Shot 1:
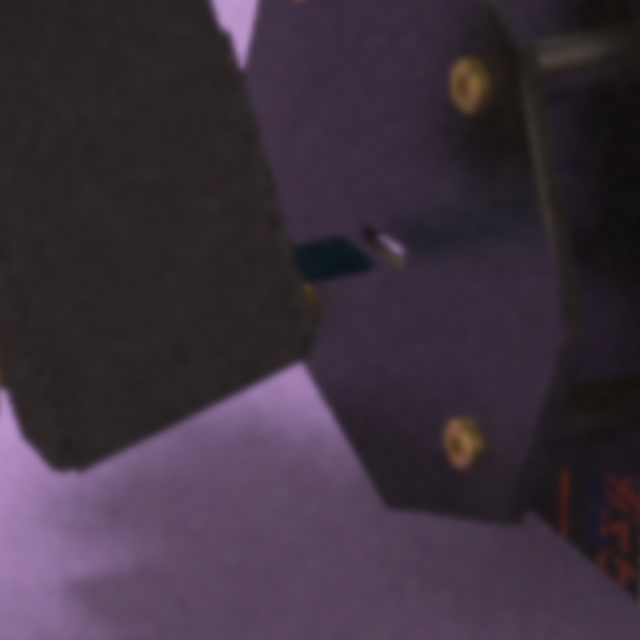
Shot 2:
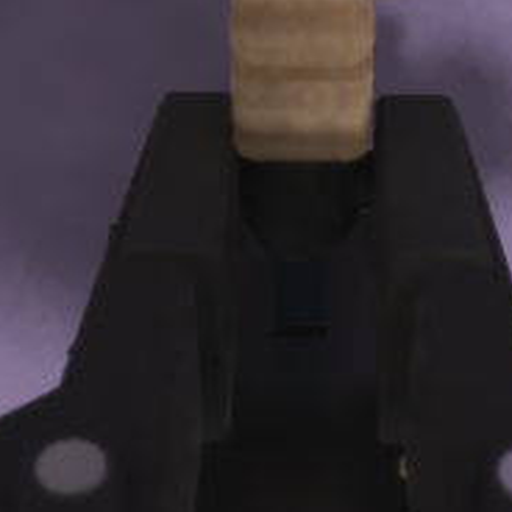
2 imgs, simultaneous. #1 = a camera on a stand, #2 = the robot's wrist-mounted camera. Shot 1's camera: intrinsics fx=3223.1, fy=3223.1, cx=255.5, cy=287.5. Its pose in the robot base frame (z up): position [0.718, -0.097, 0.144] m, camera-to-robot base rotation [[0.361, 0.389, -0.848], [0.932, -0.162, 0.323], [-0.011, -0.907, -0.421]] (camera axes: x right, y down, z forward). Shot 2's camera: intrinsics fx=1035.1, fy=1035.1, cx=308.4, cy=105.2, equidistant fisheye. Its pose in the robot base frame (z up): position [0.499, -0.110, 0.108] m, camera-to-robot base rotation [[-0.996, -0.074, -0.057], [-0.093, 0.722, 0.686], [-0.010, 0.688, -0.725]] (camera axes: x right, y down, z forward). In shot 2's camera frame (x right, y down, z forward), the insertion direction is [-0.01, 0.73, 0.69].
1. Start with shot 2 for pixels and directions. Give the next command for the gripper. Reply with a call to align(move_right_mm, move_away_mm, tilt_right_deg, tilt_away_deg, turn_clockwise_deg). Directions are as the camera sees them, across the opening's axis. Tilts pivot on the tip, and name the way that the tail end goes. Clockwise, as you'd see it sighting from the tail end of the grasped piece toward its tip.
align(0.0, 0.0, 0, 0, 0)
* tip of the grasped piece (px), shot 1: (358, 252)
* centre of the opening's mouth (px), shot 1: (382, 247)
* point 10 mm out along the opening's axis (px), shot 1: (276, 270)
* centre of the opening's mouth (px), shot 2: (299, 330)
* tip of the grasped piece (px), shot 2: (299, 320)
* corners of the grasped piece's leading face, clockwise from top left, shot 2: (275, 316), (323, 317), (323, 323), (275, 322)
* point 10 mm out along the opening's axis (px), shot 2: (299, 284)
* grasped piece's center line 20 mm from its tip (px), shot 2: (300, 218)
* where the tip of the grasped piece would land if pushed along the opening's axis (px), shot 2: (299, 330)
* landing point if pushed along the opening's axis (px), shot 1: (382, 247)
